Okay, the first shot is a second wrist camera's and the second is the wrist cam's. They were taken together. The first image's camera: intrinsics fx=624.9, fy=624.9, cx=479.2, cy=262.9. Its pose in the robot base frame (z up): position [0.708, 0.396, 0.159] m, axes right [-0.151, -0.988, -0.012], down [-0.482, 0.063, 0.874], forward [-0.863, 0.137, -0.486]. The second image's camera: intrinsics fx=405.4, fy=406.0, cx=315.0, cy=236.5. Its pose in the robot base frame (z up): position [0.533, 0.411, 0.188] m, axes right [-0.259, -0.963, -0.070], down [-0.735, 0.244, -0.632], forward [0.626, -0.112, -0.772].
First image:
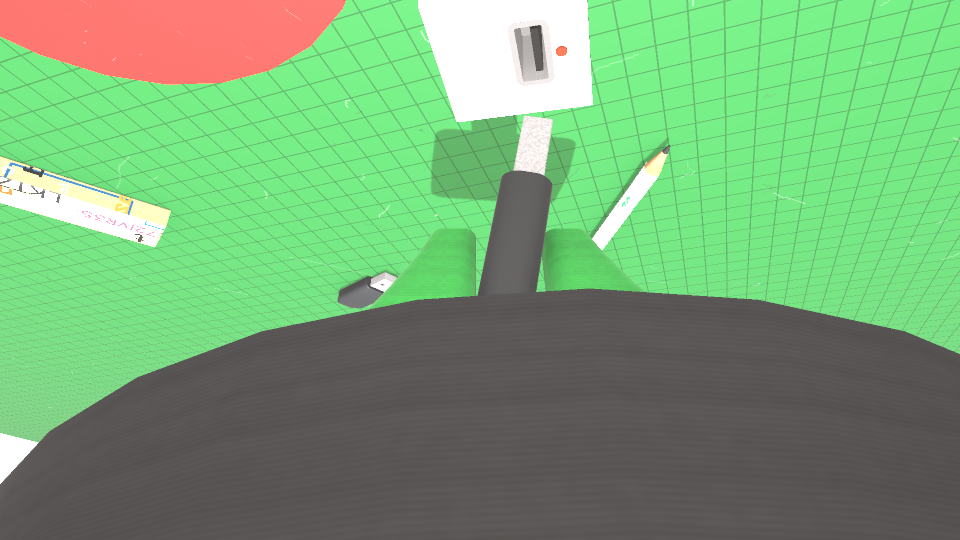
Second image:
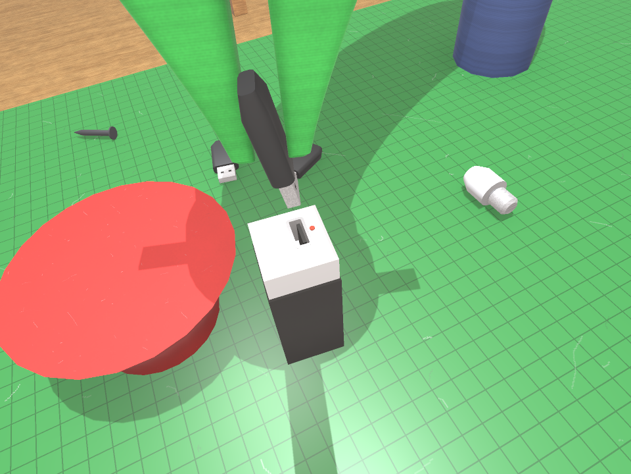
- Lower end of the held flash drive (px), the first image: [535, 141]
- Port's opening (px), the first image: [532, 54]
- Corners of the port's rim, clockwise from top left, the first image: [513, 28], [541, 24], [548, 78], [523, 81]
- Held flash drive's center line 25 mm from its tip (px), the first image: [511, 279]
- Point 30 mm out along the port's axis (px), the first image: [537, 194]
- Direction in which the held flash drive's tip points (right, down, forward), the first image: [0.18, -0.88, 0.45]
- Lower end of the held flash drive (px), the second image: [292, 194]
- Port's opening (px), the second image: [298, 232]
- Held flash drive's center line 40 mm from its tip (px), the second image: [249, 90]
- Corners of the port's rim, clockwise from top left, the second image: [288, 222], [300, 218], [309, 242], [297, 246]
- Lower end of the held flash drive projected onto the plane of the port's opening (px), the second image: [298, 231]
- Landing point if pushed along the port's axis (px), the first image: [532, 54]
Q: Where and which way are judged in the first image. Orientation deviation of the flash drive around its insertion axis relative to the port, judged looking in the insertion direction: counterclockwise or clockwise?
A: clockwise
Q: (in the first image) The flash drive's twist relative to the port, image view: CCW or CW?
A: CW
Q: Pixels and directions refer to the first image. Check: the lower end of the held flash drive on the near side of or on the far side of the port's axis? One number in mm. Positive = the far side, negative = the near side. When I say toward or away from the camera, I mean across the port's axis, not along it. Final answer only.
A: -0.1
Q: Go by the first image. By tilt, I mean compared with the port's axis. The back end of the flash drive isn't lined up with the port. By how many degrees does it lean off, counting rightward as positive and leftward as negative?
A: -10°
